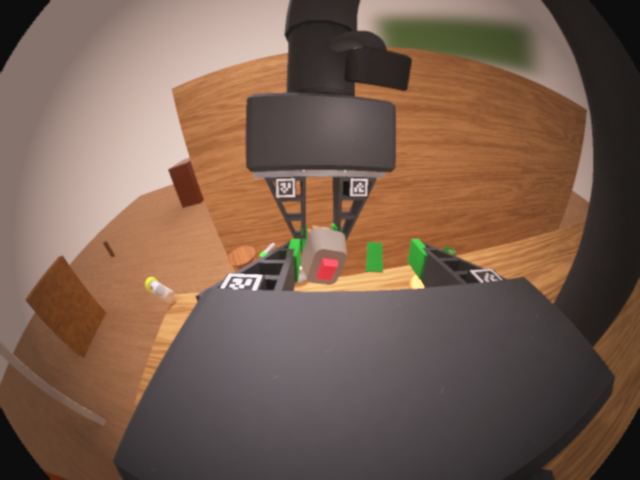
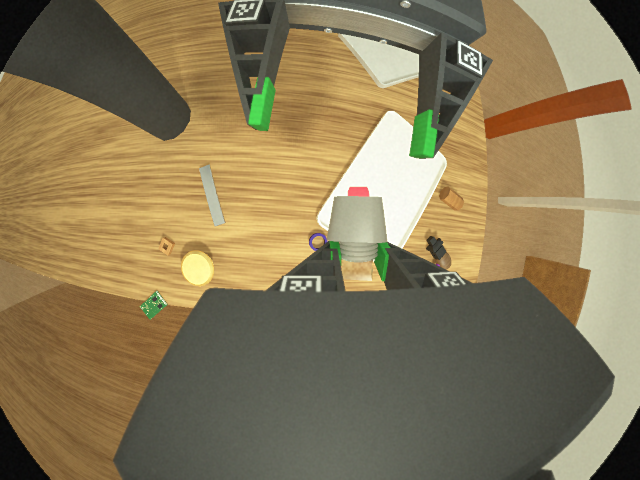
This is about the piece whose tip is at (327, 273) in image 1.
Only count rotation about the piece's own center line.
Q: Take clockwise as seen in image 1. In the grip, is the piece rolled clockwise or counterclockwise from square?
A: clockwise
